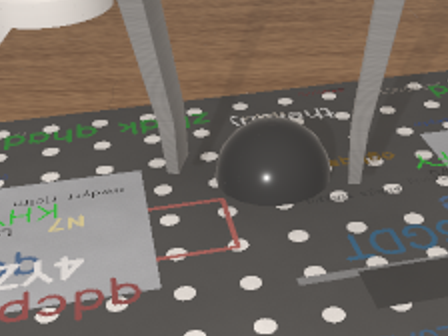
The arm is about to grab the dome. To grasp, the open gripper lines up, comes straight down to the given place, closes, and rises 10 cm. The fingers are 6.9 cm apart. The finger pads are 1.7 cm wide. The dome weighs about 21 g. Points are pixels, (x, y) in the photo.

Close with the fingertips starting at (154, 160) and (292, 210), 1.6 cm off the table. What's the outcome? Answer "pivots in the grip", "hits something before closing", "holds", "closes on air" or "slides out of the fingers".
closes on air
